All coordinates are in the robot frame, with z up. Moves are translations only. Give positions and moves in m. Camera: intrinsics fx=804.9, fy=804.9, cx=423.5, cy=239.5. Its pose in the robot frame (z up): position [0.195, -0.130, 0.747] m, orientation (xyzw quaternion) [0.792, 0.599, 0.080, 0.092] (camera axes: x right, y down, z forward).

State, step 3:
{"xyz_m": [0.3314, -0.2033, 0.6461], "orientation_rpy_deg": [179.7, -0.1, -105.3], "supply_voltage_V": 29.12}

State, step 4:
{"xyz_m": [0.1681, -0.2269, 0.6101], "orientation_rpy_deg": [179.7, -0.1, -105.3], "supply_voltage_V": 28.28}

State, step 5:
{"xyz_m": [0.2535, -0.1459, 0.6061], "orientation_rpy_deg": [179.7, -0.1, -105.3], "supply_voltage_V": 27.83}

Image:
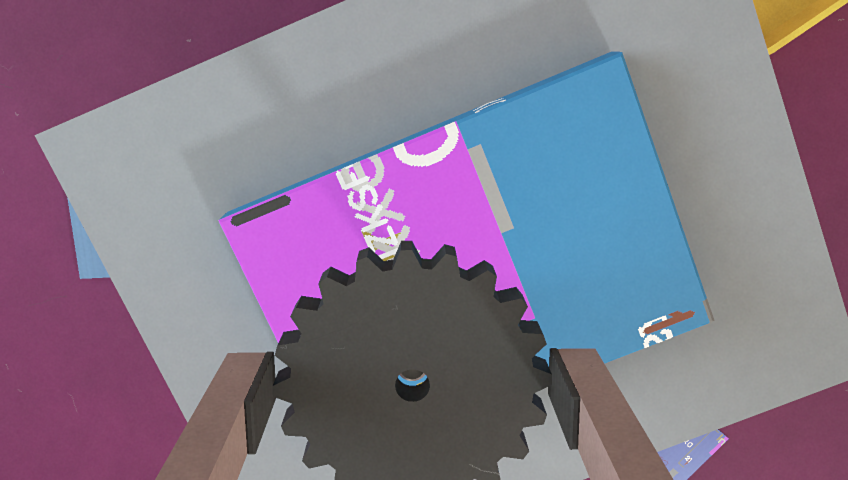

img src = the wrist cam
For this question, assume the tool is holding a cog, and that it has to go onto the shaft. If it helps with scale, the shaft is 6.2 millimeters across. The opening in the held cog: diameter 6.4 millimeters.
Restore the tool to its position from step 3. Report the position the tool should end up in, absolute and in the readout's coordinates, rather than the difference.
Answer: [0.3314, -0.2033, 0.6461]
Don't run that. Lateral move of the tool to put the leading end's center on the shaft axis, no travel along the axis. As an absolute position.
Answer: [0.2535, -0.1459, 0.6061]
